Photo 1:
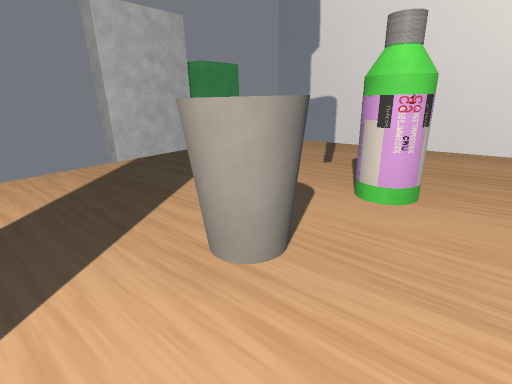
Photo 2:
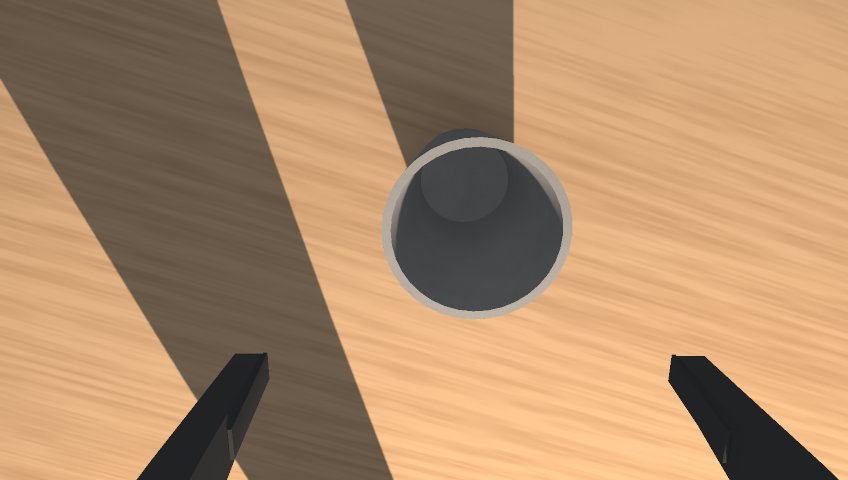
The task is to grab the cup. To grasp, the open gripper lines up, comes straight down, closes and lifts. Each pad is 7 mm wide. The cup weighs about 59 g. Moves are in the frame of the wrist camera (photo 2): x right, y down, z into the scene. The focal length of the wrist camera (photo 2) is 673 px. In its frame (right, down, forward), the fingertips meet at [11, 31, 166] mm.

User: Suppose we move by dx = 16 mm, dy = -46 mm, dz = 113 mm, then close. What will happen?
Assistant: It's held firmly, and lifts cleanly.

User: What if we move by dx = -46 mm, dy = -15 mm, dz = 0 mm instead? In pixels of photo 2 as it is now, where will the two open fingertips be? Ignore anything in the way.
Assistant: [80, 306] and [481, 308]

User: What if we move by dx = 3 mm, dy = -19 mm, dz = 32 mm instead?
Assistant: [303, 282] and [640, 284]
